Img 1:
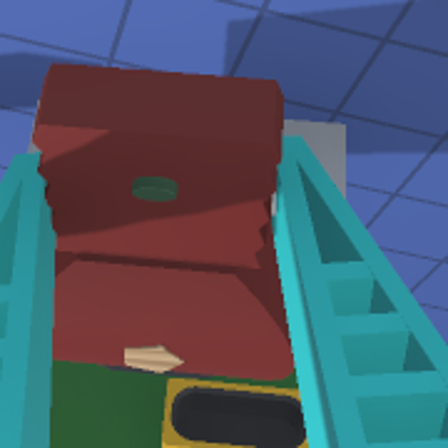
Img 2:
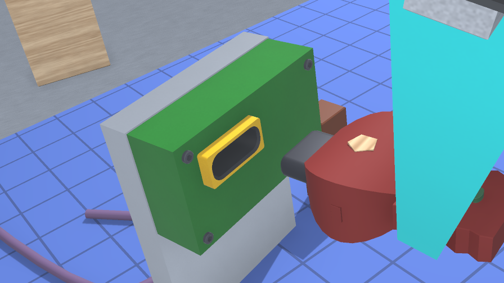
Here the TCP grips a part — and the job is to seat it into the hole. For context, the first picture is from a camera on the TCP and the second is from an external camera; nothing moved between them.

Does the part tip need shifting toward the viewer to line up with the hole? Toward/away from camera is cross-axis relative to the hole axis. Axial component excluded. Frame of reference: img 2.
yes
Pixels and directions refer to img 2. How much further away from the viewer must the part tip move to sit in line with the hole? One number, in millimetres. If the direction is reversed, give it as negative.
-16.3
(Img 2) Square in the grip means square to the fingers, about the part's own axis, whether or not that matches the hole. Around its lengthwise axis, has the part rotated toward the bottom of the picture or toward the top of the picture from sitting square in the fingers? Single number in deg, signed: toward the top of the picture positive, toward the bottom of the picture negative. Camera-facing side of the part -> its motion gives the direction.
+9
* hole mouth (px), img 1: x=239, y=417
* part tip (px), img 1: x=159, y=354
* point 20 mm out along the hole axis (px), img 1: x=246, y=381
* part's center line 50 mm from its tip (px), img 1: x=159, y=228
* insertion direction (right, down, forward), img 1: [0.01, 0.53, 0.85]
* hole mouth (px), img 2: x=237, y=152
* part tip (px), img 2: x=299, y=151
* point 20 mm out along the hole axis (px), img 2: x=277, y=167
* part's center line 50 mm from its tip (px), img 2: x=415, y=190
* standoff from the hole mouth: 16.6 mm
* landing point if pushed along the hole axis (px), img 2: x=266, y=141
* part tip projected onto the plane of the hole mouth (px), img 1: x=159, y=385
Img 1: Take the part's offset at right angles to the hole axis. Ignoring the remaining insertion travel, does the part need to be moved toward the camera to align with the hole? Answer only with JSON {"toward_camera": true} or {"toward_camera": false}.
{"toward_camera": true}
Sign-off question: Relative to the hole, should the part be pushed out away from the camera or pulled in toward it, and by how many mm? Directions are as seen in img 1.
In toward the camera, 5.1 mm
